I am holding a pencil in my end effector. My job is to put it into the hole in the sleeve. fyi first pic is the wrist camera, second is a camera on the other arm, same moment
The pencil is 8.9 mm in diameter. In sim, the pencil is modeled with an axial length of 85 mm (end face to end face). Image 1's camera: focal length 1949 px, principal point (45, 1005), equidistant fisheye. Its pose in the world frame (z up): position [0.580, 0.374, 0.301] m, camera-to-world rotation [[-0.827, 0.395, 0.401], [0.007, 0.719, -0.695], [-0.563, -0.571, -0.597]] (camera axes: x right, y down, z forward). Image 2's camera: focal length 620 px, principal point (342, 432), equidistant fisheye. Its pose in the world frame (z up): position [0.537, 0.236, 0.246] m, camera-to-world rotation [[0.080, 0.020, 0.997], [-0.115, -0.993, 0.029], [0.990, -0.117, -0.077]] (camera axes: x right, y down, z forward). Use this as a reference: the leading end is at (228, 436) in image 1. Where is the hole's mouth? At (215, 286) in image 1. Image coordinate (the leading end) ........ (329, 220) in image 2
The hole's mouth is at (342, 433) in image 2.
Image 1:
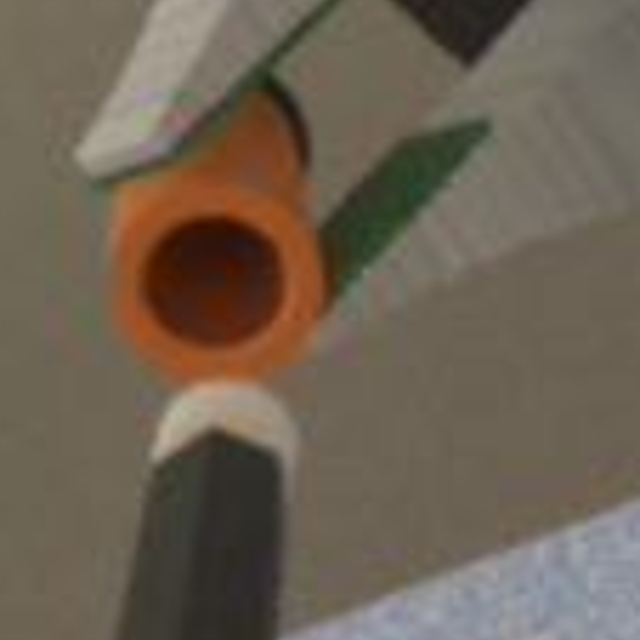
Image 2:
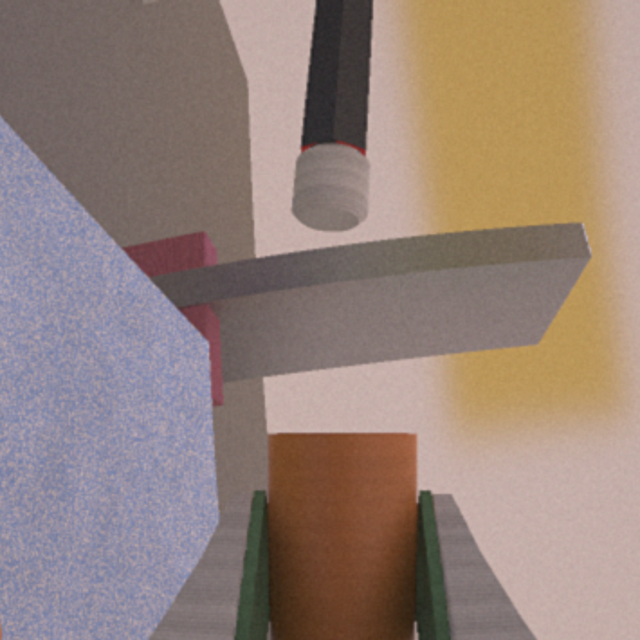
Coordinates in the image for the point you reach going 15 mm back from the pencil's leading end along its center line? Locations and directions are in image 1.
(214, 537)
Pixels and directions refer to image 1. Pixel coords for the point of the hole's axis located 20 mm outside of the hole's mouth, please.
(221, 386)
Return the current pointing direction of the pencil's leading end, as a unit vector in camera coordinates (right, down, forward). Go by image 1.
[0.14, -0.64, 0.76]
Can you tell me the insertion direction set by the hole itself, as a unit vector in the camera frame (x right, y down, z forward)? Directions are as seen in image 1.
[0.06, -0.65, 0.76]
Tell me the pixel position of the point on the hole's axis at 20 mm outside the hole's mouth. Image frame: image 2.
(342, 256)
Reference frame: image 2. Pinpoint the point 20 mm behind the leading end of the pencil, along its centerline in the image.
(339, 83)
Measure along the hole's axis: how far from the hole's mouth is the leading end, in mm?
24.6 mm
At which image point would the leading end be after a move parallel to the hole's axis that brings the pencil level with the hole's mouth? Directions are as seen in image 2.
(328, 434)
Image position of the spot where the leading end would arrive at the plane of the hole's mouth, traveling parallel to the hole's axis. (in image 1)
(220, 306)
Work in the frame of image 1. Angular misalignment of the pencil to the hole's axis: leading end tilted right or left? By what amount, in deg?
right, 5 degrees
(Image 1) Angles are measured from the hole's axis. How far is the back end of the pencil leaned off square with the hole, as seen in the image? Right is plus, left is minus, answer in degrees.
-5°
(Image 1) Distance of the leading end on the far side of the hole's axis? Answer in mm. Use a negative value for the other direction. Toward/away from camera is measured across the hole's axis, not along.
+1.6
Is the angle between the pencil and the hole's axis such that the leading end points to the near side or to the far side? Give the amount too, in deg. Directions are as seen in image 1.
far side, 1 degree
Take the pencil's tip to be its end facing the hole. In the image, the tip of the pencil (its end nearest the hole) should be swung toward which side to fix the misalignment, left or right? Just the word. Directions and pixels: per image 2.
right
